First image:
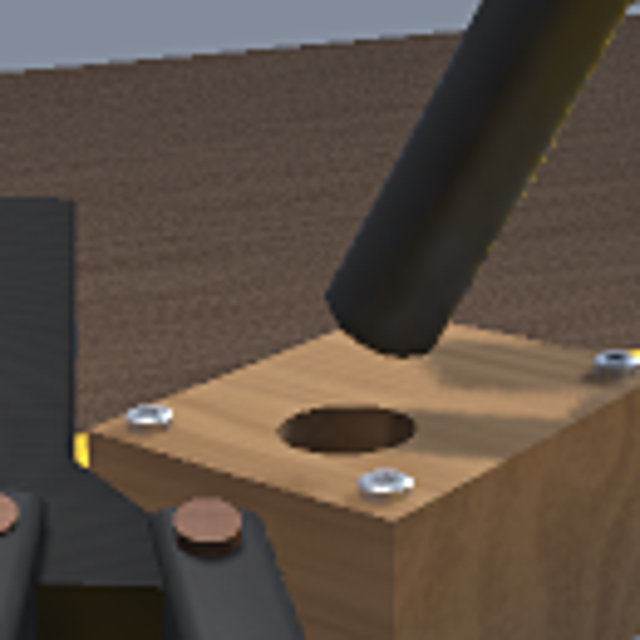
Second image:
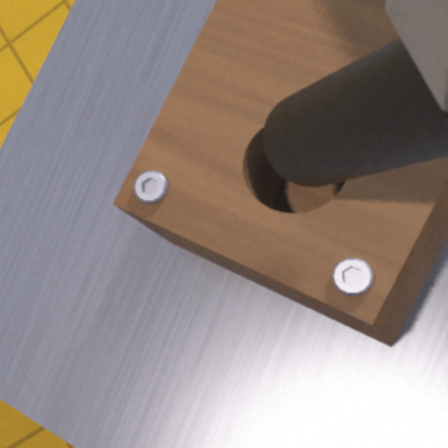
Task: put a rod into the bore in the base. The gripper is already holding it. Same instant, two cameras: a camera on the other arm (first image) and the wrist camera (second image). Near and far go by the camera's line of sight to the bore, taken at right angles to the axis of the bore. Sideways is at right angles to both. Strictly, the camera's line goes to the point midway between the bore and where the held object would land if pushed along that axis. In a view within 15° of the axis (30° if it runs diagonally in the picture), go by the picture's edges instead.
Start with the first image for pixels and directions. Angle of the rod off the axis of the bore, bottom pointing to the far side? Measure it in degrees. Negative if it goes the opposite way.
16
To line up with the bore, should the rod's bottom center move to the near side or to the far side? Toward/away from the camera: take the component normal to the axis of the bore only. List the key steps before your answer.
The first image: bottom at (376, 325), bore at (346, 429)
The second image: bottom at (307, 140), bore at (295, 163)
Let g be the gap along the axis, d the offset away from the first image's camera, and s the offset to the right in the first image
s ≈ 3.9 mm
In the first image it looks 12.3 mm out along the axis: 0.93 g + 0.36 d = 12.3
In the second image it looks 2.0 mm out along the axis: 0.31 g + 0.91 d - 0.28 s = 2.0
Solving: g = 13.7 mm, d = -1.3 mm
Answer: far side
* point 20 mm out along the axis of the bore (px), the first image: (342, 271)
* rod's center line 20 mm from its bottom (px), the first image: (451, 192)
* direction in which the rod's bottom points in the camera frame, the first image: [-0.39, 0.83, 0.40]
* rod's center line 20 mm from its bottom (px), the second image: (365, 118)
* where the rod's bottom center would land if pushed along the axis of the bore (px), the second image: (320, 163)
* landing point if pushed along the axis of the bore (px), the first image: (378, 431)
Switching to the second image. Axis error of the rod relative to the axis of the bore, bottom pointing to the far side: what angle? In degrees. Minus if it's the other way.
22
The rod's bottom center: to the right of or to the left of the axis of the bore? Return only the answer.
right
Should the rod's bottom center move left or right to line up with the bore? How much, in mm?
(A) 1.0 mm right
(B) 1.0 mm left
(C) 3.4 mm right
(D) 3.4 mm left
D
